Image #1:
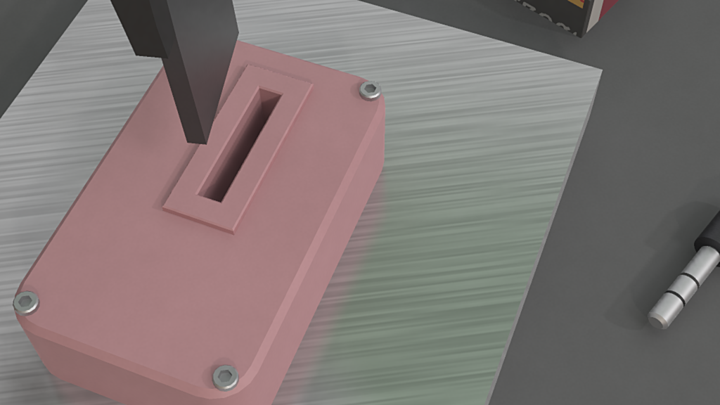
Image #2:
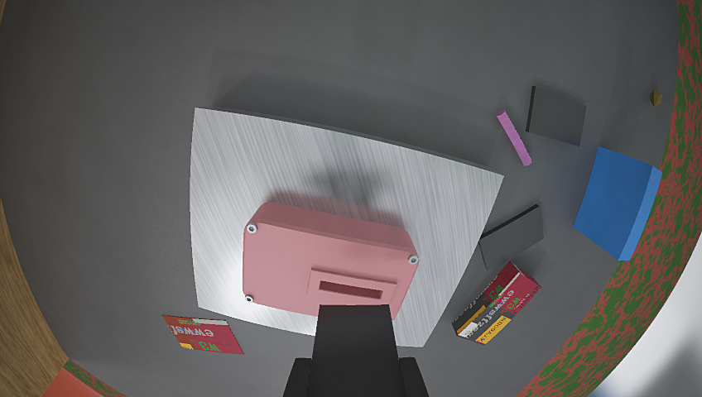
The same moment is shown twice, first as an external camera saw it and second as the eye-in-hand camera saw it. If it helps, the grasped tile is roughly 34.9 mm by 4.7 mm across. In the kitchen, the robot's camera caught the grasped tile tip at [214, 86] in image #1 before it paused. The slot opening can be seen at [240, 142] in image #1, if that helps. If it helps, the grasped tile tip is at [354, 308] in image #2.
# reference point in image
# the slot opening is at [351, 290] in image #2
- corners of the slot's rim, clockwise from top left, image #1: [259, 86], [281, 93], [220, 201], [197, 193]
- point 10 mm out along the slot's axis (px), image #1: [236, 117]
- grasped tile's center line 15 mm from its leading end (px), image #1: [203, 44]
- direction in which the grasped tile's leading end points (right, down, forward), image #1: [0.05, 0.55, 0.84]
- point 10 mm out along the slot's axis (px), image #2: [351, 302]
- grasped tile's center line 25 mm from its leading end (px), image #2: [354, 344]
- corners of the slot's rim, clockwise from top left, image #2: [320, 280], [383, 291], [380, 299], [318, 289]
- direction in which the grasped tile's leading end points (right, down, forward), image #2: [0.00, -0.32, 0.95]
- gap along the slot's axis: 19.8 mm
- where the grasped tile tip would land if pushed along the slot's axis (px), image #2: [353, 284]
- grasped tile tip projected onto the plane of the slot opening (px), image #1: [223, 136]
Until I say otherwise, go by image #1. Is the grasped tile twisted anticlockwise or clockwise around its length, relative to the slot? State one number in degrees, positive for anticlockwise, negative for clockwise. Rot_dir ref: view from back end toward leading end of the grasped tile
13
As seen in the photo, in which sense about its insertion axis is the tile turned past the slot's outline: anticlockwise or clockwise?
anticlockwise
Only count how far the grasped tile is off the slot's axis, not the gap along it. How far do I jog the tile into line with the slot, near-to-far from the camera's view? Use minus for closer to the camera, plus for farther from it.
-2.8 mm
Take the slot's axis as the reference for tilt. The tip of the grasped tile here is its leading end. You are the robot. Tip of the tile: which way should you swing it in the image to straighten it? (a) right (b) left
b
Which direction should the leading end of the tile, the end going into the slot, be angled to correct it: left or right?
left
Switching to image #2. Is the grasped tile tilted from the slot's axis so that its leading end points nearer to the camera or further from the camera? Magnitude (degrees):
2° further
